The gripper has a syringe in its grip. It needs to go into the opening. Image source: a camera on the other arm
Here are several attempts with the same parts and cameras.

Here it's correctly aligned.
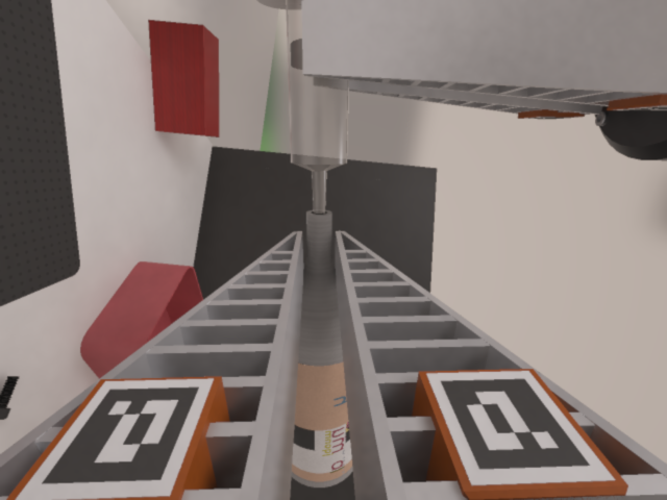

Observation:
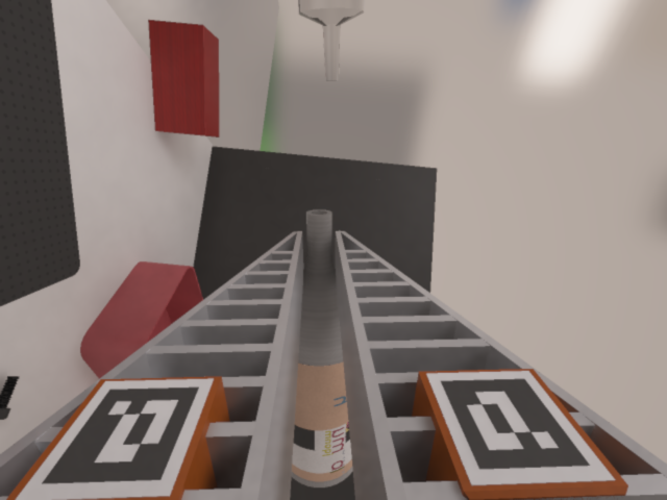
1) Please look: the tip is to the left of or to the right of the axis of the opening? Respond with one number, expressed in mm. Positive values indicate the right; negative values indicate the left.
+4.5
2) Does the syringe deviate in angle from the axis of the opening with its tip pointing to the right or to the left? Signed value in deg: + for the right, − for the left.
+2
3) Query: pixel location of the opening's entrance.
(319, 212)
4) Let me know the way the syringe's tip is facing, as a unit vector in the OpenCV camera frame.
[0.02, 0.87, 0.49]

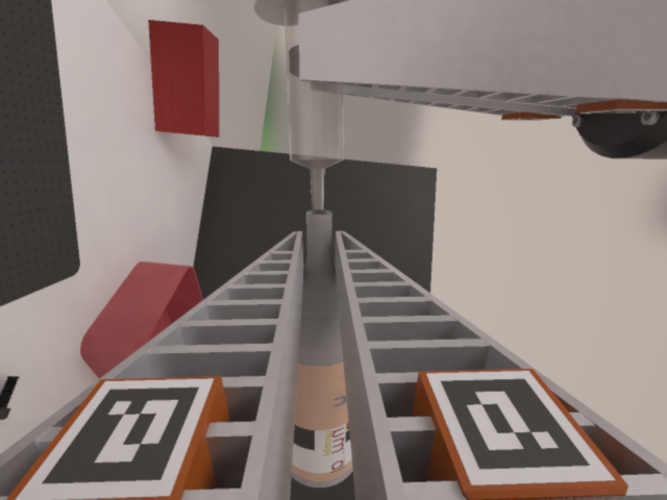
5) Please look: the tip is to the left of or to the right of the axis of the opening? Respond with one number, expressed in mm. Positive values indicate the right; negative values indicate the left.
-0.5
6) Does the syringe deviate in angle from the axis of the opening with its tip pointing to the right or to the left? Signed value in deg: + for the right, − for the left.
+1
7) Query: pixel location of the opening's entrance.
(319, 212)
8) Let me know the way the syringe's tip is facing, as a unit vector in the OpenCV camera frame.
[0.01, 0.97, 0.24]

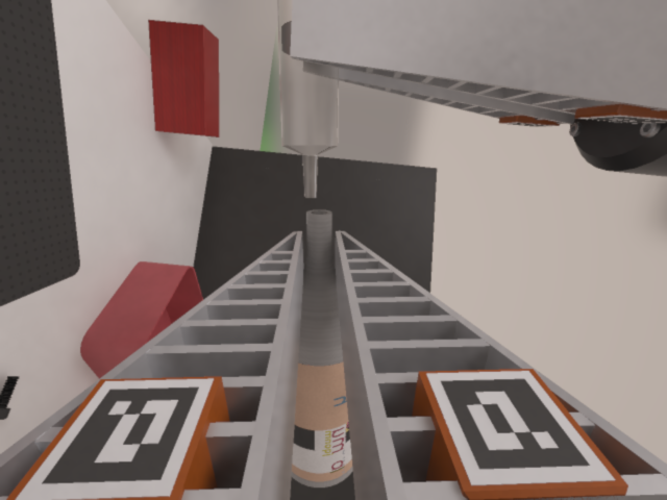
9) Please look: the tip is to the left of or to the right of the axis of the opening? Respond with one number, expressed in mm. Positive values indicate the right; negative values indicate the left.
-3.3
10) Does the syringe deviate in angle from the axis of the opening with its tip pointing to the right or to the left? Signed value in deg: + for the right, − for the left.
0
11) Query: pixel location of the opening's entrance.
(319, 212)
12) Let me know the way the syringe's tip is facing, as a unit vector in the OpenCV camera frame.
[-0.01, 0.96, 0.28]

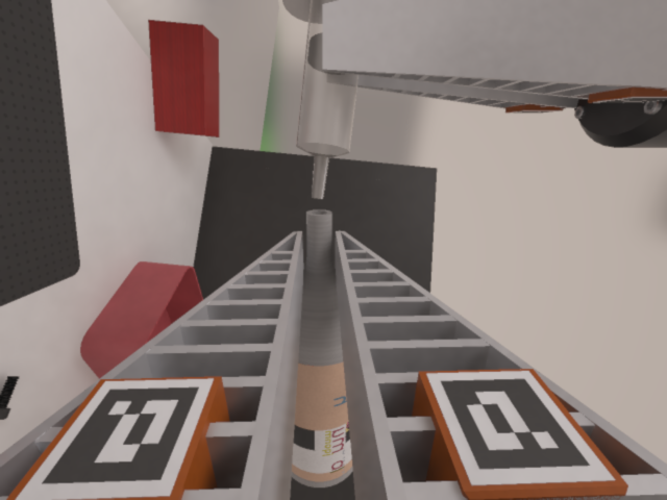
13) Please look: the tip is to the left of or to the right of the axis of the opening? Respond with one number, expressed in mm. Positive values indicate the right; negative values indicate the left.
-0.8
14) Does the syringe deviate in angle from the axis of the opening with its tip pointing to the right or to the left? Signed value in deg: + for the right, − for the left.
-7
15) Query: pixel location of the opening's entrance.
(319, 212)
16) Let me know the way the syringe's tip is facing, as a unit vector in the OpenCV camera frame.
[-0.12, 0.99, 0.11]

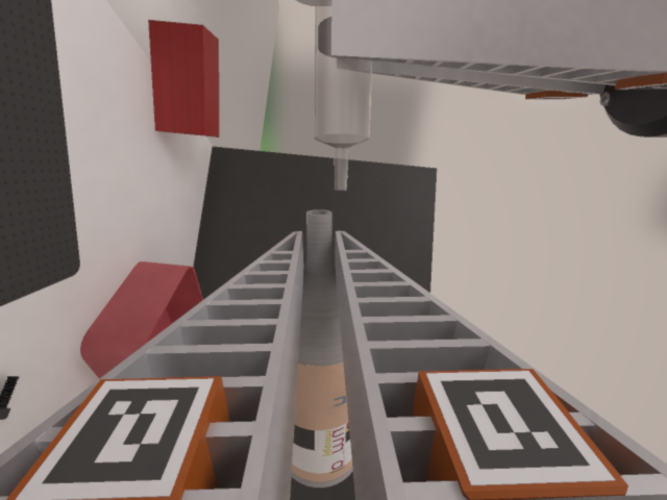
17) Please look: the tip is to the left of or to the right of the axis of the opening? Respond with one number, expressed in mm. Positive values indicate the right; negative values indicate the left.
+8.0
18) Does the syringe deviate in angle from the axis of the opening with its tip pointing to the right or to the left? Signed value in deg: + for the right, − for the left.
-1
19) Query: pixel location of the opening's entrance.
(319, 212)
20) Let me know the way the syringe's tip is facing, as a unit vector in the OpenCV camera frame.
[-0.02, 0.99, 0.17]

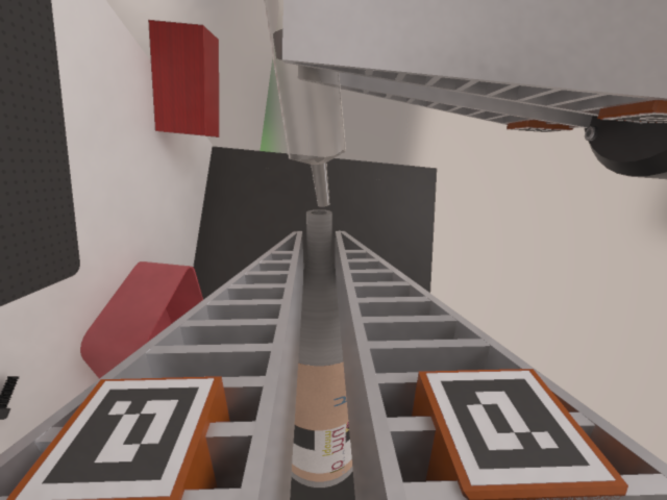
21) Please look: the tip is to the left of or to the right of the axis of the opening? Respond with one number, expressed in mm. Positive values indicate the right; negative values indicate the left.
+1.7
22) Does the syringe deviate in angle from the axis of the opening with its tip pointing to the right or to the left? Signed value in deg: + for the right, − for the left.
+7
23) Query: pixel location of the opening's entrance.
(319, 212)
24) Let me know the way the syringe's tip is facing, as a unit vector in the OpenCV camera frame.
[0.12, 0.91, 0.40]

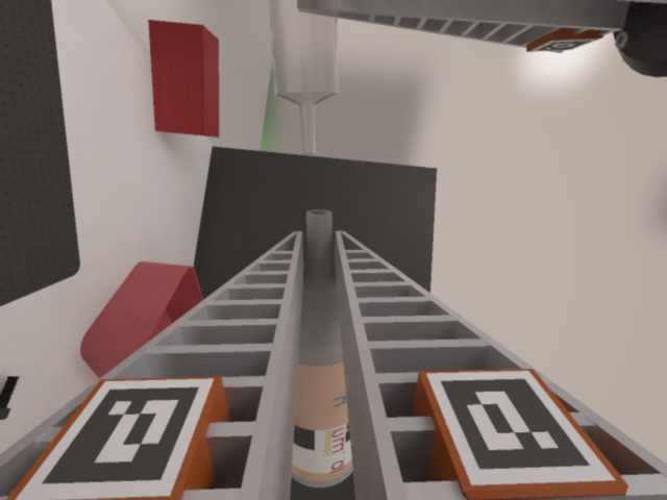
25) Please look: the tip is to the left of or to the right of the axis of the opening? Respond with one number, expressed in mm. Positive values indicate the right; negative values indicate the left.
-3.3
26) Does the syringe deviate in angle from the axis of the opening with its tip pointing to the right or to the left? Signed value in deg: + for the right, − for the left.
+2
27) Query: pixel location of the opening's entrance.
(319, 212)
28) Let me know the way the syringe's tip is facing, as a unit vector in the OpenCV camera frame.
[0.03, 0.93, 0.37]
